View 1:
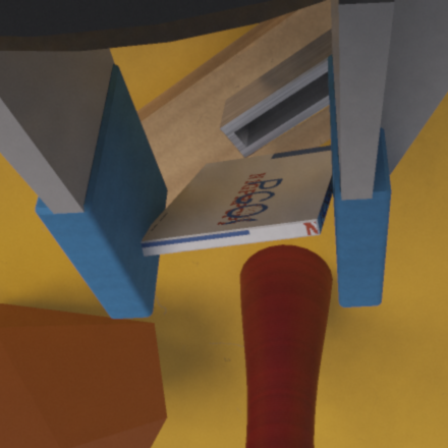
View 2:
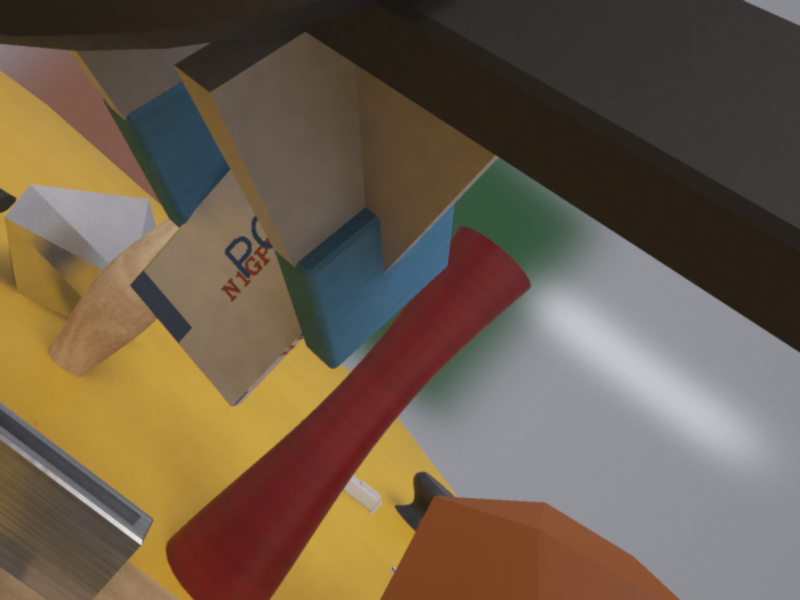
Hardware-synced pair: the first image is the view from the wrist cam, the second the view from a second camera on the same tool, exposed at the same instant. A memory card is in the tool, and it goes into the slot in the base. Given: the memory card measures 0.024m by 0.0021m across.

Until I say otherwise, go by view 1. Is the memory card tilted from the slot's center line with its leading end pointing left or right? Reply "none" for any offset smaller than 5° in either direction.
right
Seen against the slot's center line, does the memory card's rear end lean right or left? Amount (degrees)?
9° left
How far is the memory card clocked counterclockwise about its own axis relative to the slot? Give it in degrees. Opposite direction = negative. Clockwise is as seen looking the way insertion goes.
-22
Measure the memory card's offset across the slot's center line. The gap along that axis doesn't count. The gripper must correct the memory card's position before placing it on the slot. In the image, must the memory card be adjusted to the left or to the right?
To the right
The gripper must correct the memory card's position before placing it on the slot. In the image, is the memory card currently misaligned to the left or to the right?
To the left
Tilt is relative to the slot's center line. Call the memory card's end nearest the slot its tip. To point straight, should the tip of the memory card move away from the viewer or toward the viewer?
toward
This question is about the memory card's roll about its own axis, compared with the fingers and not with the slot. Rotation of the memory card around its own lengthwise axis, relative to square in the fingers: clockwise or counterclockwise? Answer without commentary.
counterclockwise
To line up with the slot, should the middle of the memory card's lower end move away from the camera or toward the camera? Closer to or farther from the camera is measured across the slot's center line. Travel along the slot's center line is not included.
away
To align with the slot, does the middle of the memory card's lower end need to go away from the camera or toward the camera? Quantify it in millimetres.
2 mm away
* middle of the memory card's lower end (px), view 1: [274, 159]
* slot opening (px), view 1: [290, 107]
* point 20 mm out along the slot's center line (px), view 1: [288, 158]
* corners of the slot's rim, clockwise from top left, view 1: [233, 132], [339, 63], [350, 81], [246, 147]
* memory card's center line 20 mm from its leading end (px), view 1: [247, 203]
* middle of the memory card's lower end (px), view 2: [183, 344]
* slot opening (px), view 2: [66, 467]
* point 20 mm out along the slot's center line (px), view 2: [162, 364]
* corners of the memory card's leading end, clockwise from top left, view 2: [129, 285], [138, 286], [238, 405], [230, 407]
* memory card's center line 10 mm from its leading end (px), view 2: [227, 295]
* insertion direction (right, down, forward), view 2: [-0.66, 0.74, -0.09]
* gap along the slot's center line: 25 mm
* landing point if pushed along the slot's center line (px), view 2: [60, 476]
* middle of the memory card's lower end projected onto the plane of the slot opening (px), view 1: [279, 95]
